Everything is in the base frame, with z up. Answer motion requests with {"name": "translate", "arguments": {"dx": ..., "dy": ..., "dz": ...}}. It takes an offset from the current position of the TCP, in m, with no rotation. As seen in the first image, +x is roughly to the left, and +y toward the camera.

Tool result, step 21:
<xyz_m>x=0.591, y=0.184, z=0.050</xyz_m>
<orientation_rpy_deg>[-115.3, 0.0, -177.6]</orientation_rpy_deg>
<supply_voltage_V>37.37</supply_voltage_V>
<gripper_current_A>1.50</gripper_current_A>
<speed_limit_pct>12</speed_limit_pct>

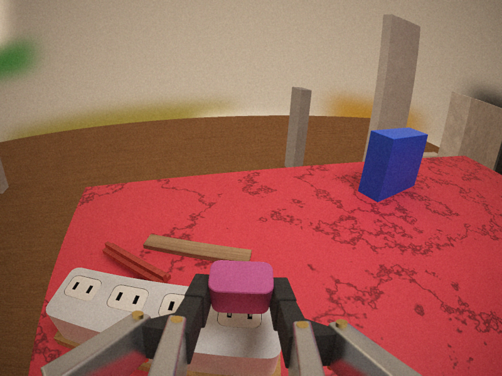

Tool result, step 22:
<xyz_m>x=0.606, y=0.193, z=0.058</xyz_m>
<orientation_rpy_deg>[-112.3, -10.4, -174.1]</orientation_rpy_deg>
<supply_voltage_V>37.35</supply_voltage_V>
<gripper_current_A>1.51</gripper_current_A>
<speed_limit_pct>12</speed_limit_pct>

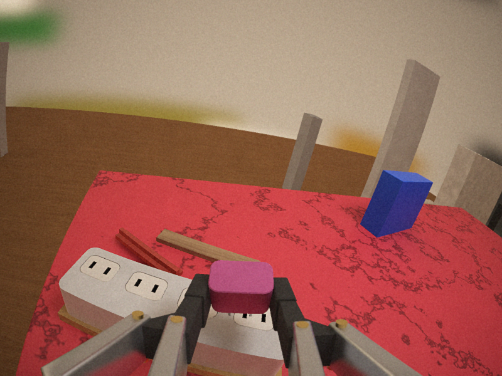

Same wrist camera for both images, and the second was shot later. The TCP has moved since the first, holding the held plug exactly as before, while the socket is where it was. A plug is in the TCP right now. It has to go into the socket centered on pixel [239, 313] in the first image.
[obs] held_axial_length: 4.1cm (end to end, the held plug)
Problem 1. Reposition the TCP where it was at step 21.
{"name": "translate", "arguments": {"dx": -0.015, "dy": -0.009, "dz": -0.008}}

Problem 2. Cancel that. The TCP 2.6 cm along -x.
{"name": "translate", "arguments": {"dx": -0.026, "dy": 0.000, "dz": 0.000}}
